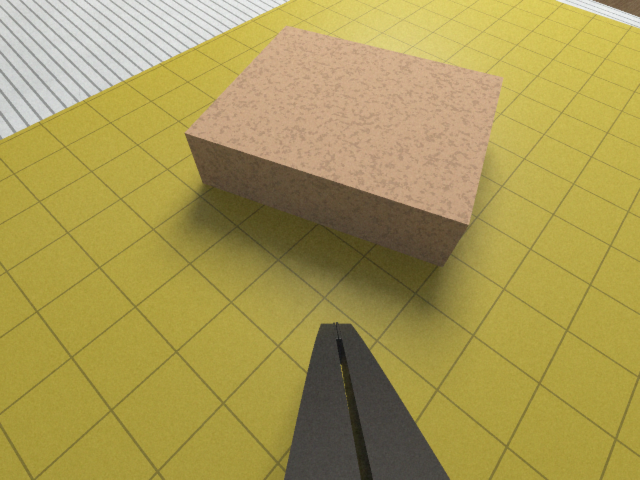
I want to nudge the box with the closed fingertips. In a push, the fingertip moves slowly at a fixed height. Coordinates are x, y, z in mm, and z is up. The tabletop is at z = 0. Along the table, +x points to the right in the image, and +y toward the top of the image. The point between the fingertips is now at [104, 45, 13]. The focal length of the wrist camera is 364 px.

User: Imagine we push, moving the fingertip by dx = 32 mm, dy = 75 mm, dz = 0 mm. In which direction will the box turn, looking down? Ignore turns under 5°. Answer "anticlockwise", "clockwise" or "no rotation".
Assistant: anticlockwise

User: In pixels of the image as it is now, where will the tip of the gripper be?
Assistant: [393, 193]

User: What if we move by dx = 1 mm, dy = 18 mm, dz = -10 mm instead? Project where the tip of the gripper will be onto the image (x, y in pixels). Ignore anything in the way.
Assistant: [335, 302]

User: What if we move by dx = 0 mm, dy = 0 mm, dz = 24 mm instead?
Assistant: [339, 310]

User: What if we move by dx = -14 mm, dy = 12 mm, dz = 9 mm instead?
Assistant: [301, 296]

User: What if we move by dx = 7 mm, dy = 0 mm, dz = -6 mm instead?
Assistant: [352, 339]

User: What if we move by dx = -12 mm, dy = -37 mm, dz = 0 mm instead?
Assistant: [304, 438]
